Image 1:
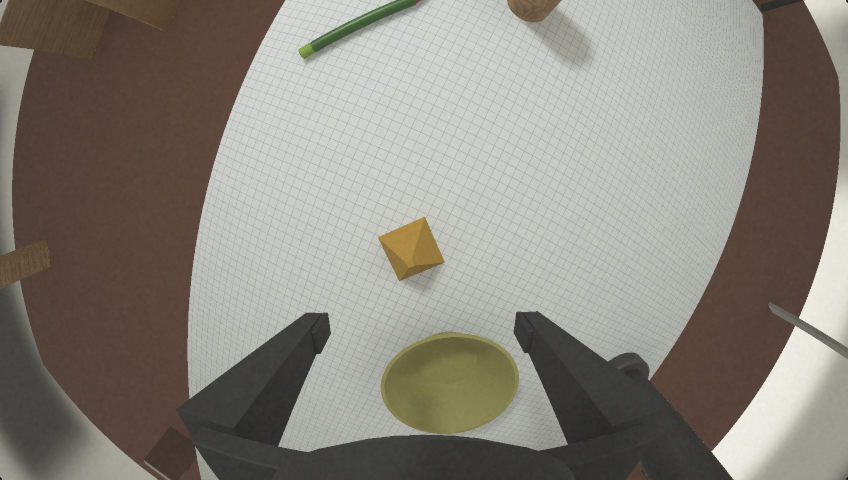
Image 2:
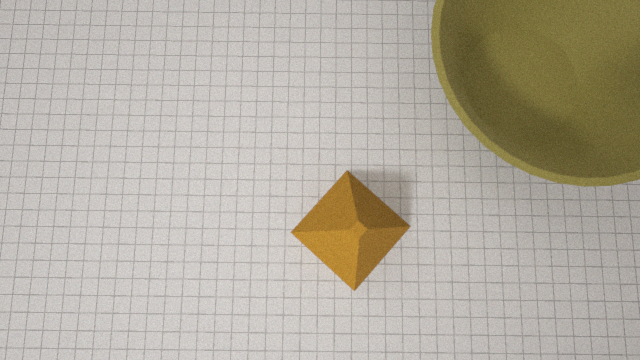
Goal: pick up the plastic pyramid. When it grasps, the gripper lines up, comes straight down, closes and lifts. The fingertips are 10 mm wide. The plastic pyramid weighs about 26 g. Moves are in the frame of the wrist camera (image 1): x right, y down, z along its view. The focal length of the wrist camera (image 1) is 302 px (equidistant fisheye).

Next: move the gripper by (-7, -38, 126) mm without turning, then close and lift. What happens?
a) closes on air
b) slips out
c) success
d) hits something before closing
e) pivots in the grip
b

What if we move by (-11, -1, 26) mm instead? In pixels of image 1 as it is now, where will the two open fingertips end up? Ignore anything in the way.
(323, 306) and (476, 307)

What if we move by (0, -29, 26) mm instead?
(344, 250) and (500, 250)
